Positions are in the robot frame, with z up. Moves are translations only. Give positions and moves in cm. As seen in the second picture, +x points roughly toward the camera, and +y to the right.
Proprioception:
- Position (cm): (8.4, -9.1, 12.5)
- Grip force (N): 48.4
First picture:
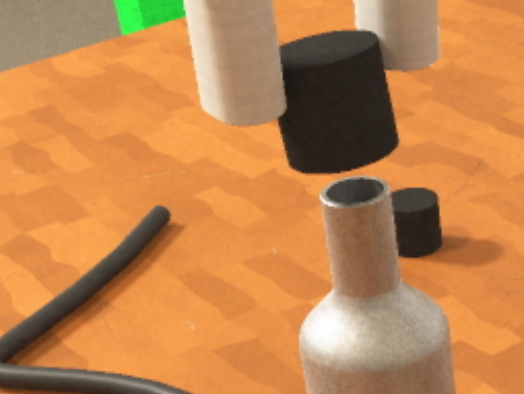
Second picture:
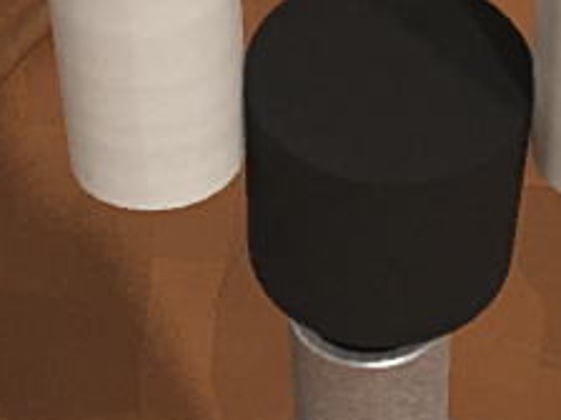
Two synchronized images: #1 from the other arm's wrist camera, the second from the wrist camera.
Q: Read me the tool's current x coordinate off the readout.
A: 8.4

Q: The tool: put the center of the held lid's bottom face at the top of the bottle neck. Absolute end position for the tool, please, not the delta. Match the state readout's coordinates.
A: (8.4, -9.2, 11.9)
